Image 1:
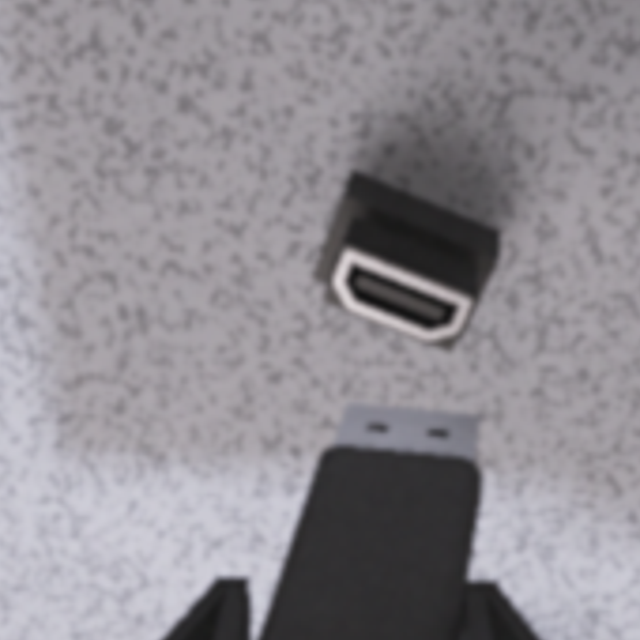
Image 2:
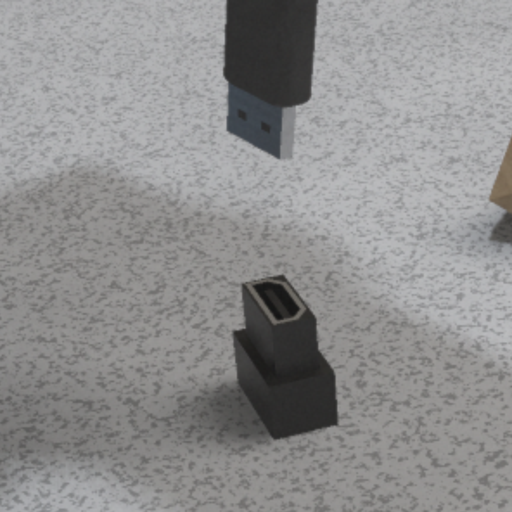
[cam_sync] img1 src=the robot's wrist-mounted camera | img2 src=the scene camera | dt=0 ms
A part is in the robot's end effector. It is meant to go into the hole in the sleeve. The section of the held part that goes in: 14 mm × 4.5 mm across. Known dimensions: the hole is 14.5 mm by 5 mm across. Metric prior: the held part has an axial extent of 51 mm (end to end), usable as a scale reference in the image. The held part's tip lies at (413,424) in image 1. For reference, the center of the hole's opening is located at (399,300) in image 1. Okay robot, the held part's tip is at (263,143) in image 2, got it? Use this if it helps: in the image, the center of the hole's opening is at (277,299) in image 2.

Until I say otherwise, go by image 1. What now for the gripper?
Tilt the part's tail end 4 deg right and 7 deg towards the camera, pivoting on its tip. Turn it 21 deg clockwise, as seen from its tail end. Move the part 3.7 mm left and 2.1 mm towards the camera. Then slide it straight in.
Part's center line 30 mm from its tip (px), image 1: (364,624)
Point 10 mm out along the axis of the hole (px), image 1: (393,335)
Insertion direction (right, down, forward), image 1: [0.08, -0.58, 0.81]
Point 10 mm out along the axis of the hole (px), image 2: (272,246)
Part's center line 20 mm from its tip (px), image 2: (270,21)
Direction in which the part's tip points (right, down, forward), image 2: [-0.08, 0.82, 0.57]
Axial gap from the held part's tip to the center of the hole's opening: 26.4 mm
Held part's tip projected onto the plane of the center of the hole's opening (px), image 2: (276,288)
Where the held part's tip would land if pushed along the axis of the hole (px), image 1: (426,320)
